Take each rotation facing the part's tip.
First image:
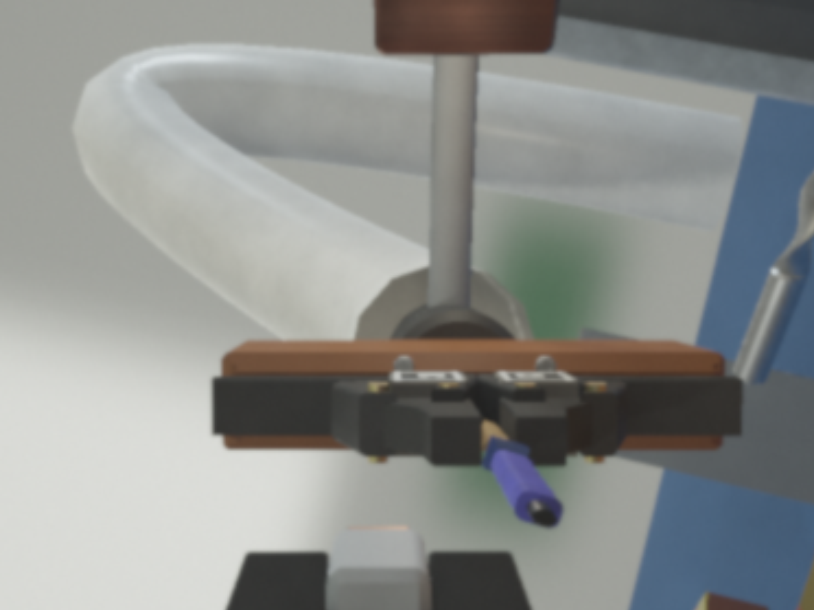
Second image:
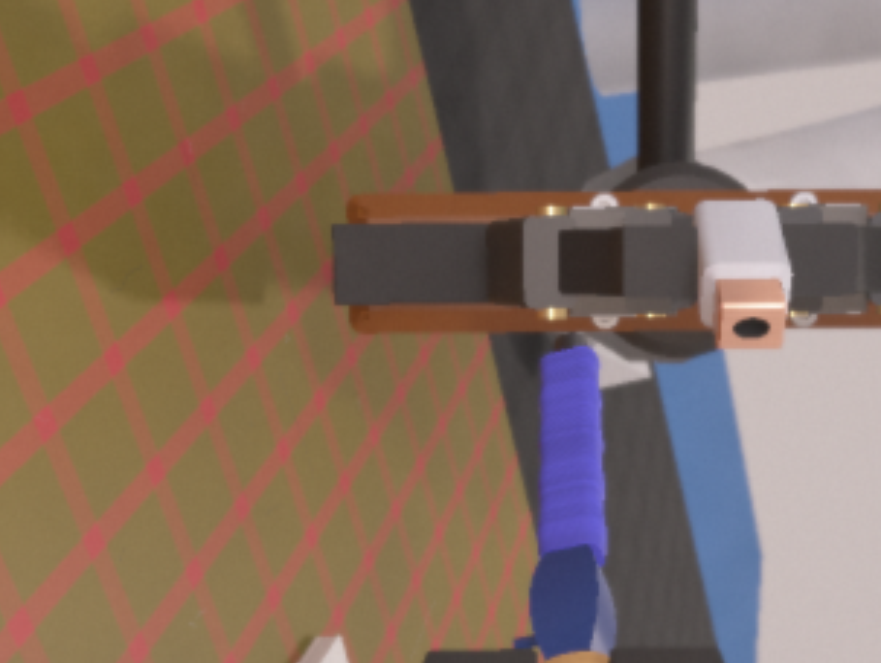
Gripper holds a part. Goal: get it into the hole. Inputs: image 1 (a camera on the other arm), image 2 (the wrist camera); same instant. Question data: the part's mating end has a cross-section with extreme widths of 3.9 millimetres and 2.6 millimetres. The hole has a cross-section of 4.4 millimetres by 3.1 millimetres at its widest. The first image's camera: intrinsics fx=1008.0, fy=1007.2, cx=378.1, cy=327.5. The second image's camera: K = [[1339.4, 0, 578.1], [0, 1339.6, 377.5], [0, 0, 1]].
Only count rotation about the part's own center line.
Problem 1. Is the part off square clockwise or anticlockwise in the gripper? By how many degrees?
17° clockwise
